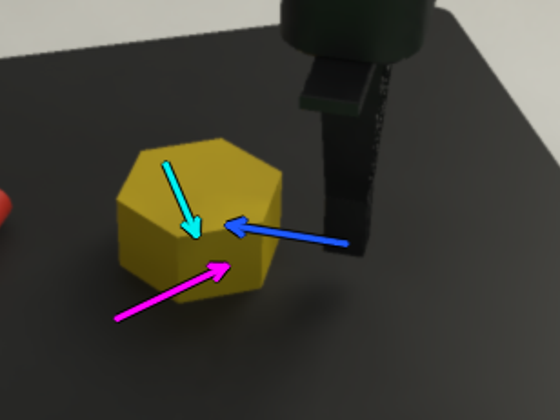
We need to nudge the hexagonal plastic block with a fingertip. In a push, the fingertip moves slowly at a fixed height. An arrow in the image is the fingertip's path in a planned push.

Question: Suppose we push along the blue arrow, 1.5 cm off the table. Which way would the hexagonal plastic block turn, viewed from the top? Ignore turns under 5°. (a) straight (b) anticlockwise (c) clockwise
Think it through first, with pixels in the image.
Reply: The push goes from [346, 243] to [228, 225].
In the image, it goes mostly left.
The center of mass is at [200, 218].
The push's line passes through the center of mass.
Pushing left, through the center of mass, slides it with almost no turn.
Answer: a
